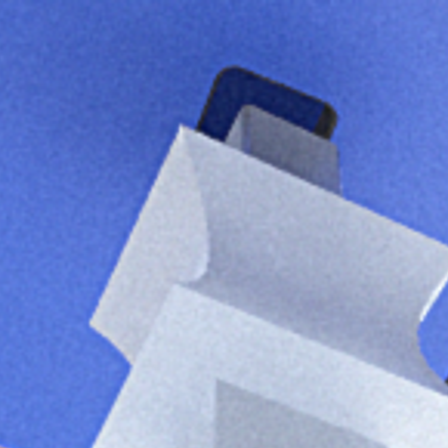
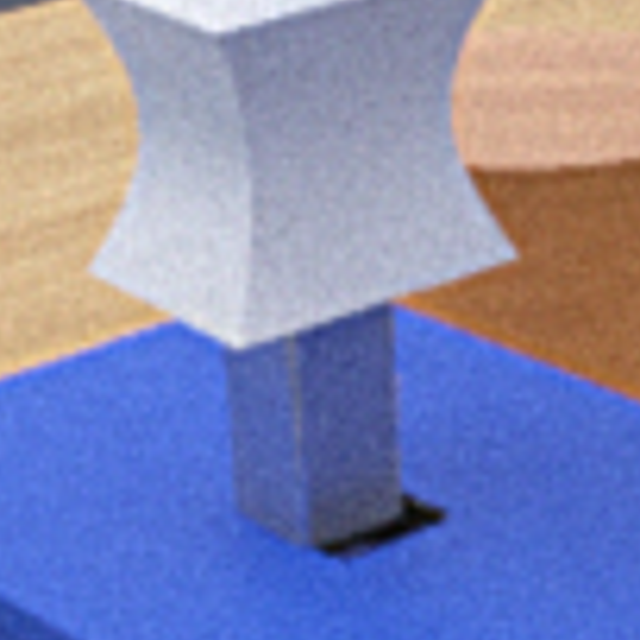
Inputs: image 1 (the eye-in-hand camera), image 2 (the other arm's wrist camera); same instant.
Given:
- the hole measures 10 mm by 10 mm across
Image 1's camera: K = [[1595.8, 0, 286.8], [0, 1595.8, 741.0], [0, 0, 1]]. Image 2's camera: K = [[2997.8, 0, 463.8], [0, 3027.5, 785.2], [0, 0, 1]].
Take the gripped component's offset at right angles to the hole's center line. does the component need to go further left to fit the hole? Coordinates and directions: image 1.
yes
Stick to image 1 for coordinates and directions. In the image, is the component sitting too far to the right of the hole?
Yes
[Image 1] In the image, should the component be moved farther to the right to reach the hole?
No
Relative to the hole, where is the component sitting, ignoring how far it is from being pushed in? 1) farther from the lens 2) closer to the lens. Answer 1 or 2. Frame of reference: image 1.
1
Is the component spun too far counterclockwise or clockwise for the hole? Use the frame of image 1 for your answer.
Clockwise
